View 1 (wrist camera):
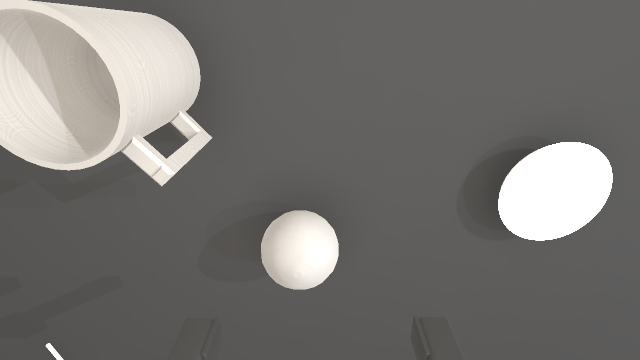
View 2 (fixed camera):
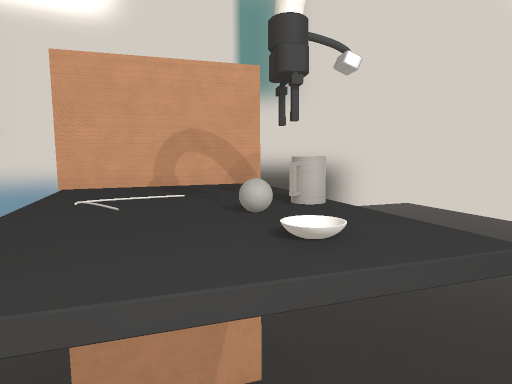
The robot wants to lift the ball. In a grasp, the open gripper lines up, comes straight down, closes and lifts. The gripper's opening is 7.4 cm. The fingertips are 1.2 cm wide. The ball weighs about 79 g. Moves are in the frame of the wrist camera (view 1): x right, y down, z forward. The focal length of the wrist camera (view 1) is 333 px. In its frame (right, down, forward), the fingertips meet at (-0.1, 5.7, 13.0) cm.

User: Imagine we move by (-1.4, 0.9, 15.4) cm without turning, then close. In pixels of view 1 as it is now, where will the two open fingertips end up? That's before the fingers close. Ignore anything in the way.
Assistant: (258, 258) and (345, 257)

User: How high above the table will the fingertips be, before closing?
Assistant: 2.5 cm

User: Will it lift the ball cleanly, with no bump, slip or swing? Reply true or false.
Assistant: true

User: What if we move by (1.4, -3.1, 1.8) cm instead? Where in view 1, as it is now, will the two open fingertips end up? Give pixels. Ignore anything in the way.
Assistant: (264, 239) and (431, 238)

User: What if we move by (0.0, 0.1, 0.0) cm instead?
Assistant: (221, 331) and (411, 330)
